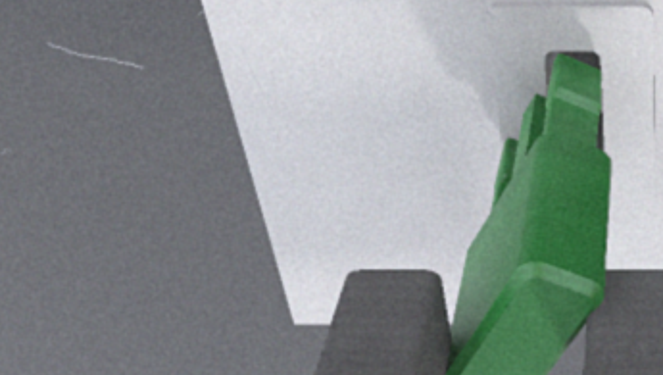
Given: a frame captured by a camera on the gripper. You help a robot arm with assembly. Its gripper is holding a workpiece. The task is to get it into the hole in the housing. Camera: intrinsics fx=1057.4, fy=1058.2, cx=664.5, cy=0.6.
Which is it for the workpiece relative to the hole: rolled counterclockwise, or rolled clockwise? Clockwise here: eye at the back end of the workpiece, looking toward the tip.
Clockwise
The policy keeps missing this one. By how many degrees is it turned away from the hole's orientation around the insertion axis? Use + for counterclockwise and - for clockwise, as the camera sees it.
-29°
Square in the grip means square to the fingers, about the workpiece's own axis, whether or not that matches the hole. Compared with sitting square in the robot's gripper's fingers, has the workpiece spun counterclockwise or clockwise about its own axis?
Clockwise
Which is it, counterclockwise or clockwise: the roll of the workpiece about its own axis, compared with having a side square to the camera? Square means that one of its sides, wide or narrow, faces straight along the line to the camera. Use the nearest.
Clockwise
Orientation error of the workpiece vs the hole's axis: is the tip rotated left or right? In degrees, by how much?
0°
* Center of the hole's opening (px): (575, 114)
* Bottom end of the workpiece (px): (551, 109)
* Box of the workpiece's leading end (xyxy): [502, 52, 603, 163]
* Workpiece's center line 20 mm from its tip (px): (535, 223)
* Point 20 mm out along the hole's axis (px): (563, 227)
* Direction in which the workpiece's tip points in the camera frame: [0.00, -0.55, 0.84]
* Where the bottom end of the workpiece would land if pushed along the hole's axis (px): (551, 109)
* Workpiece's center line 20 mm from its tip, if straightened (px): (535, 223)
